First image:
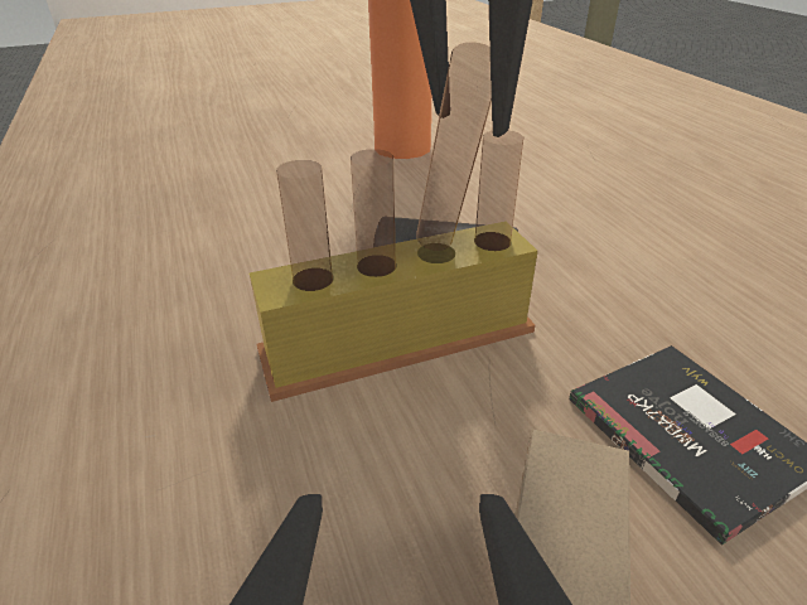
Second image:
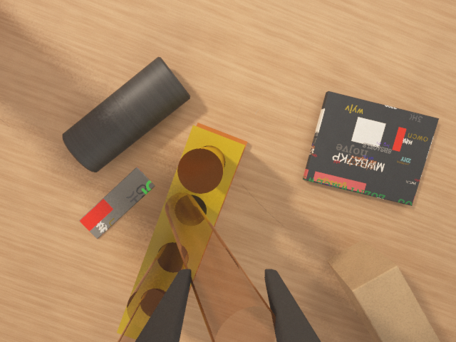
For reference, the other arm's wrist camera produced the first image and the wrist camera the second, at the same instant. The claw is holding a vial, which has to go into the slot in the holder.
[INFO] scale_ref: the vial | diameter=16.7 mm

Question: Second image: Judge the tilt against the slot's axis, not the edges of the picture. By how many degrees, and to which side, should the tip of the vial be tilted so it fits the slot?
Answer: 19° to the right
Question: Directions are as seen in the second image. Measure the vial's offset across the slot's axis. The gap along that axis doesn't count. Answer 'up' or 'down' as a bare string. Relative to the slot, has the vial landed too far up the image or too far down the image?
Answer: up
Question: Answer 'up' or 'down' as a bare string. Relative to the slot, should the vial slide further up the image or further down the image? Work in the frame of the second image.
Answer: down
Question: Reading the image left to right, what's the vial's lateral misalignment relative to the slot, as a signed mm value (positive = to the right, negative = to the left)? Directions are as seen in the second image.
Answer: -4.5 mm
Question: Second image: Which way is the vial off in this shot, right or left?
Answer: It's off to the left.
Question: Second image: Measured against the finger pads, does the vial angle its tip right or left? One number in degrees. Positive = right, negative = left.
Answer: -19
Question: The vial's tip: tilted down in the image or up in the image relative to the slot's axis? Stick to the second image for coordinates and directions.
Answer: up
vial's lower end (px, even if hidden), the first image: (434, 237)
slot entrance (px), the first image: (436, 253)
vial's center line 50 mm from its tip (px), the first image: (454, 153)
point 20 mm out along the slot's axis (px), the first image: (437, 213)
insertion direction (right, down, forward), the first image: [0.01, 0.80, 0.60]
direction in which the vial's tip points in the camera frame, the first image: [-0.10, 0.54, 0.84]
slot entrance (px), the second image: (190, 210)
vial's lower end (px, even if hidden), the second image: (180, 207)
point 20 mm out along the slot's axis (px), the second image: (185, 220)
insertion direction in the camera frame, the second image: [0.00, -0.10, 1.00]
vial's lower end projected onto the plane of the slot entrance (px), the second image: (182, 205)
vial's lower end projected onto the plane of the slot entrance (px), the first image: (434, 246)
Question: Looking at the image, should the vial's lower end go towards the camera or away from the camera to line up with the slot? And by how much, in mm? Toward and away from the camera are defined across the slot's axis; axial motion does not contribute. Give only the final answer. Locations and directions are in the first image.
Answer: towards, 5.3 mm
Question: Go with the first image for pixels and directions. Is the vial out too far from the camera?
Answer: Yes
